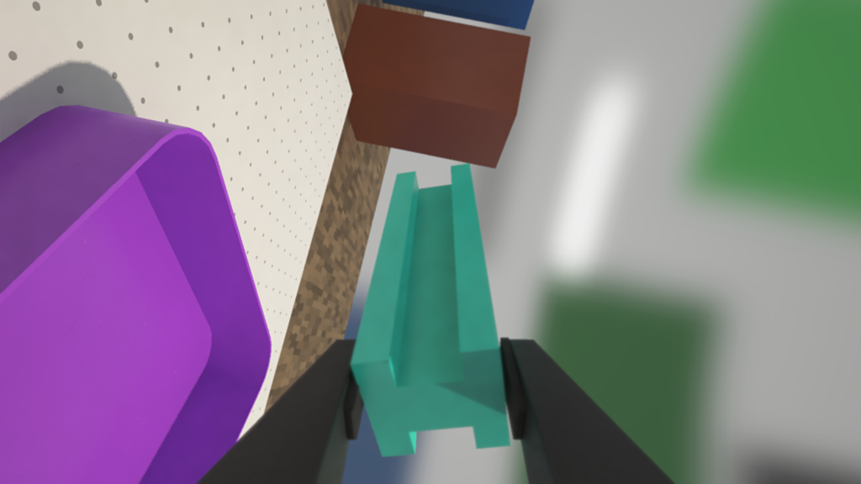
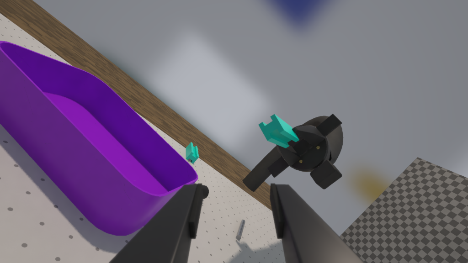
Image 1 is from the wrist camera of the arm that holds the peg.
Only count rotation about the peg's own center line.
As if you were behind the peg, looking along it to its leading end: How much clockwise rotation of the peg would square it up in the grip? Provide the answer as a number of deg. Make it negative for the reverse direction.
8.9
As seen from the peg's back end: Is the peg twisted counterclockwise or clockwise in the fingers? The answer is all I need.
Counterclockwise
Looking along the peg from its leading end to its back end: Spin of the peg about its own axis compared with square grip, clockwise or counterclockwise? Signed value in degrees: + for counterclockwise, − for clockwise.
-8.9
